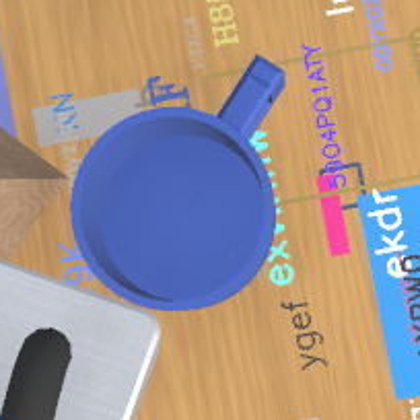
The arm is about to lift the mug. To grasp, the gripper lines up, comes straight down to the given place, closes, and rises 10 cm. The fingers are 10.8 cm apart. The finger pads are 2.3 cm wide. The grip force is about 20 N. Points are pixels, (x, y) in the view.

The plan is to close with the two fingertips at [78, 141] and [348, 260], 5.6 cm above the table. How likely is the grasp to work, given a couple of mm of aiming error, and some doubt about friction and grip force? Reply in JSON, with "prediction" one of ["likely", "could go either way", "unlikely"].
{"prediction": "likely"}
